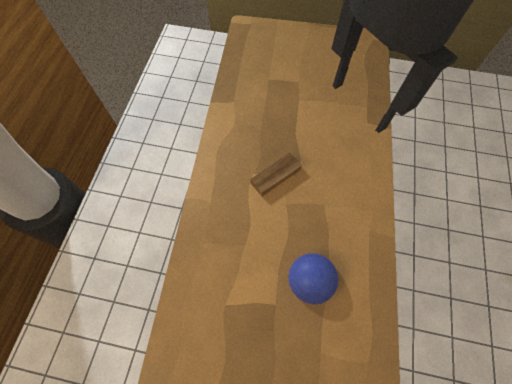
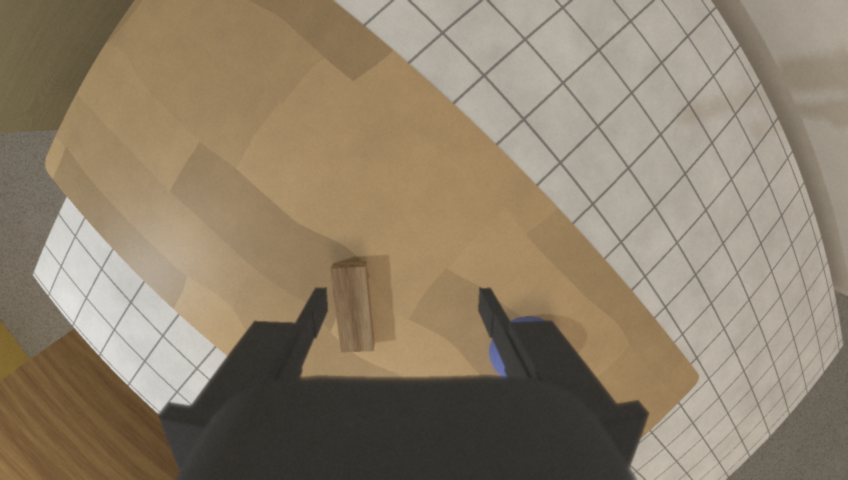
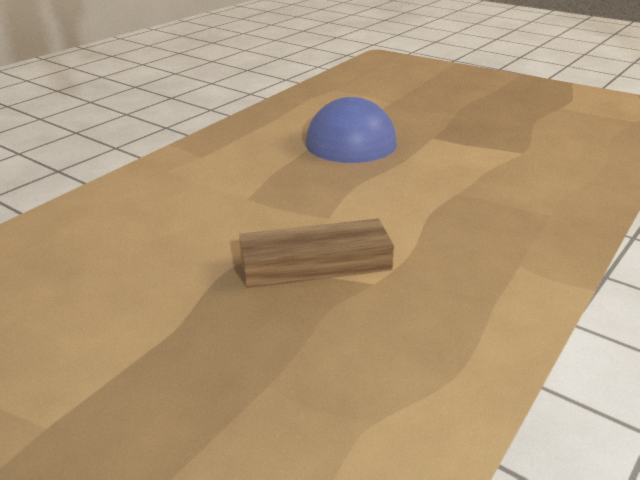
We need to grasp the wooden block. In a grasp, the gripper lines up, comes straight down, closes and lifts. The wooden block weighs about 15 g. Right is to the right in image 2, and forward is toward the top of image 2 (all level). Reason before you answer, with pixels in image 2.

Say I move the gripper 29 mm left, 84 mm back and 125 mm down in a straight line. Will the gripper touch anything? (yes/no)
Path of the gripper's tip: (403, 299) to (366, 342)
Height above the table: 145 mm to 21 mm
Nothing is in the way.
Answer: no
